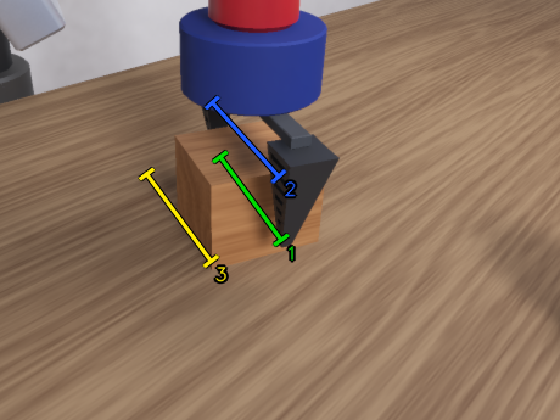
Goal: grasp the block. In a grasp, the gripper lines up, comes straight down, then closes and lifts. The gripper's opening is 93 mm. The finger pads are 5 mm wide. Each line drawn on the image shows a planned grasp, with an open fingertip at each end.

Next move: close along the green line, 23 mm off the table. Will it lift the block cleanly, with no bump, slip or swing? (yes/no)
yes
